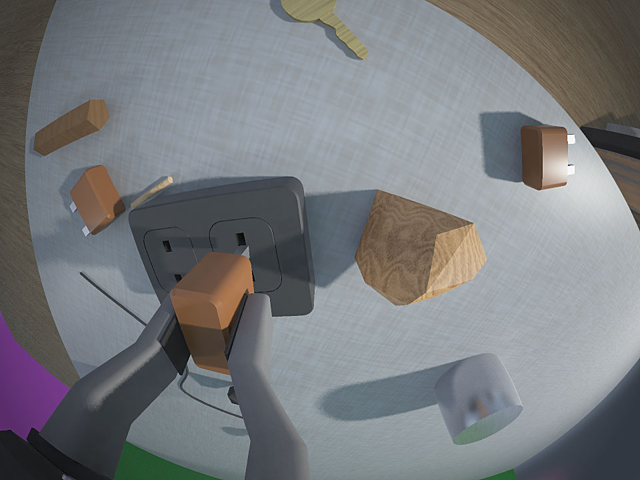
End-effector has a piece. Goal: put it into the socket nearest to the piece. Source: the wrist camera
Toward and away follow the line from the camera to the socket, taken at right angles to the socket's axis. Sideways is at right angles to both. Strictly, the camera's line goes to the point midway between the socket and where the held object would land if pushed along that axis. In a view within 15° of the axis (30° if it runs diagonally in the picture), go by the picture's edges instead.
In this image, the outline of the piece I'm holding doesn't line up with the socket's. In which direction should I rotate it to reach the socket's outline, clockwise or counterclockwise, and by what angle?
Counterclockwise, 8°.
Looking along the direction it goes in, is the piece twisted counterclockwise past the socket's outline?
No.
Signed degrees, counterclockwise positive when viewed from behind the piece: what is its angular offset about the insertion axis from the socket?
-8
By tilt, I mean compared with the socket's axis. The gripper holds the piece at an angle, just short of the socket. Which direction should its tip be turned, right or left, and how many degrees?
Left, 4 degrees
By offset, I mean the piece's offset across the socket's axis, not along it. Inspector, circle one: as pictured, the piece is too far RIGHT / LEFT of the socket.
Right
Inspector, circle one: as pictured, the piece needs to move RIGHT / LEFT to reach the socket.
Left
